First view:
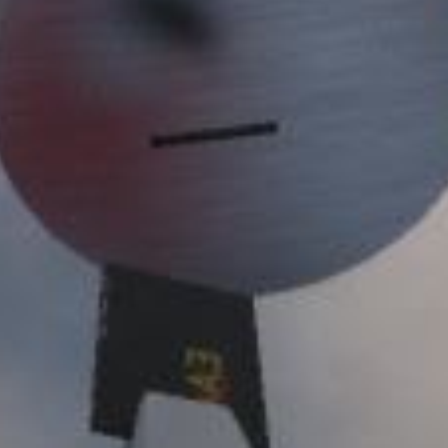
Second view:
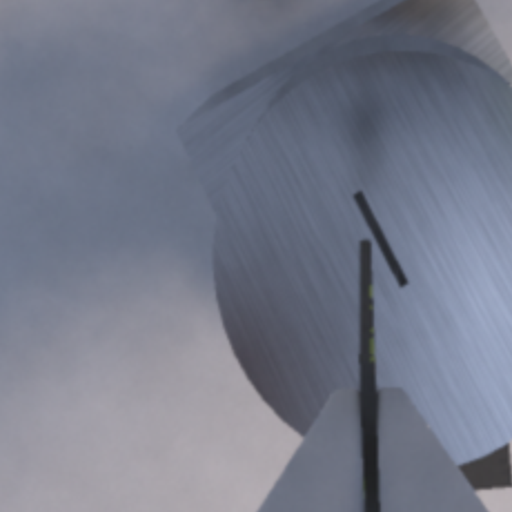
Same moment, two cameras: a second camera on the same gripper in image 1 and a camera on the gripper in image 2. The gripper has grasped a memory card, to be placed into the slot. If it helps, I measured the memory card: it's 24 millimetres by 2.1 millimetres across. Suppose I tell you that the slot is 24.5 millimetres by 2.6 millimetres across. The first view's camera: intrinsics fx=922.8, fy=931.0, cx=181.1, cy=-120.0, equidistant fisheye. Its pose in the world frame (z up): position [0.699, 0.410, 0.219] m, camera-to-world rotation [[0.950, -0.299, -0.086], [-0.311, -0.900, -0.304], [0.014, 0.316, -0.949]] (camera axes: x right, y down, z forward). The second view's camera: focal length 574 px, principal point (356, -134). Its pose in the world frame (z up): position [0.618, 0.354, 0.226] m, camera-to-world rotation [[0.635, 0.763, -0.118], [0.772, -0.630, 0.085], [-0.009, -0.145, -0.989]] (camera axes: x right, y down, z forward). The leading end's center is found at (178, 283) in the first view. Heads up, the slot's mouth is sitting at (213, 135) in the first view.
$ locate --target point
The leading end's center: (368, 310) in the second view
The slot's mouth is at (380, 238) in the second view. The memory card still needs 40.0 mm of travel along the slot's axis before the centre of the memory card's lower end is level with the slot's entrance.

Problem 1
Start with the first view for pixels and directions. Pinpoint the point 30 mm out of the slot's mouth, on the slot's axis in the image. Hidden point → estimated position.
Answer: (221, 237)
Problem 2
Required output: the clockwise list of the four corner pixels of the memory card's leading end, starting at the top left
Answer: (106, 260), (253, 295), (248, 304), (102, 269)
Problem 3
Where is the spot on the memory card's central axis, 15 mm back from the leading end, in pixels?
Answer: (179, 353)
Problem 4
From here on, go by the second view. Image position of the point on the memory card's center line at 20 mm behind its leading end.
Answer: (369, 395)
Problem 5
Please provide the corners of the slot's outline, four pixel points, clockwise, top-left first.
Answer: (352, 195), (361, 189), (409, 283), (400, 288)
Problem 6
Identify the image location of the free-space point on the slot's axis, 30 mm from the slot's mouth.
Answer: (385, 314)
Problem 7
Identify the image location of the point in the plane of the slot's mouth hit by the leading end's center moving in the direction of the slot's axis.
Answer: (366, 211)
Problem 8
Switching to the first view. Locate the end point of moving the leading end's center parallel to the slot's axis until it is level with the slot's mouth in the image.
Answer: (176, 140)
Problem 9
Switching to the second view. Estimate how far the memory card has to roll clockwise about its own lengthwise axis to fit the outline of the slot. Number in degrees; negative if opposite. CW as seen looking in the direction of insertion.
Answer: -26.6
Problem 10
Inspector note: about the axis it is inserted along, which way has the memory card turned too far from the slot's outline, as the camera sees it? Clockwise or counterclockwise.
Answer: clockwise
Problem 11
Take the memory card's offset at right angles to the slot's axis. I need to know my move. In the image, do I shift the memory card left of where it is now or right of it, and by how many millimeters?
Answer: Right of it, 3.3 mm
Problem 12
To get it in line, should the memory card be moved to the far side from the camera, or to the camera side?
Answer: To the far side from the camera, 6.4 mm.
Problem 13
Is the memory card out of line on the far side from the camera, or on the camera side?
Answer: On the camera side, 6.4 mm.
